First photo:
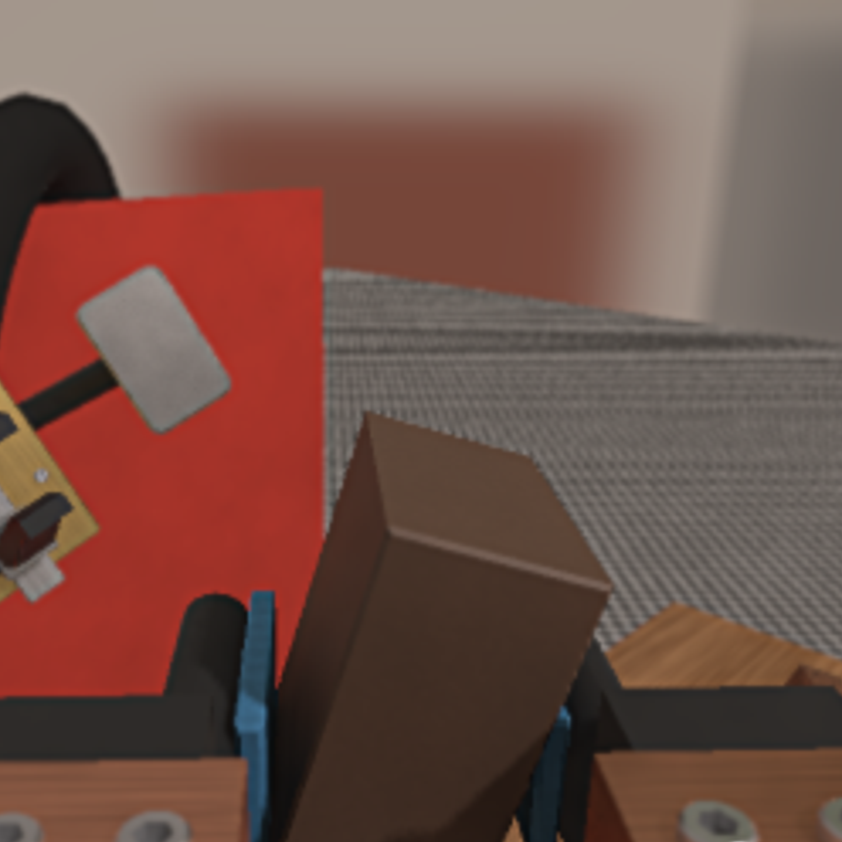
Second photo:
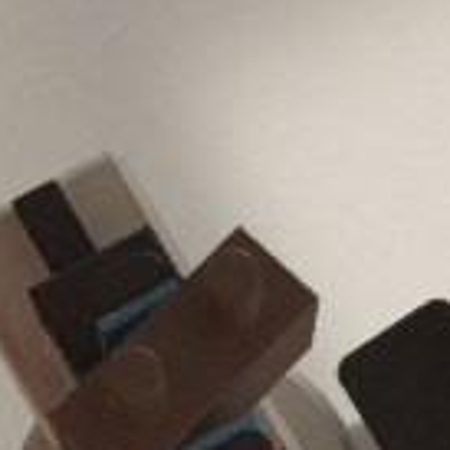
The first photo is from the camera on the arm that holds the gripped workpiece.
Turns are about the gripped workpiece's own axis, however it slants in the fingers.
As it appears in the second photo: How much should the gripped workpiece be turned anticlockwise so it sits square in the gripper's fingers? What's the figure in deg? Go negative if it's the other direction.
-16

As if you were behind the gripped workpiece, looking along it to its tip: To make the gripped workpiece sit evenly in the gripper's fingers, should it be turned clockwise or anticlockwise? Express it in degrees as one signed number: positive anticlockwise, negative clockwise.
+16

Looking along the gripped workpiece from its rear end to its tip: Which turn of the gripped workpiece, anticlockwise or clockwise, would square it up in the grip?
anticlockwise
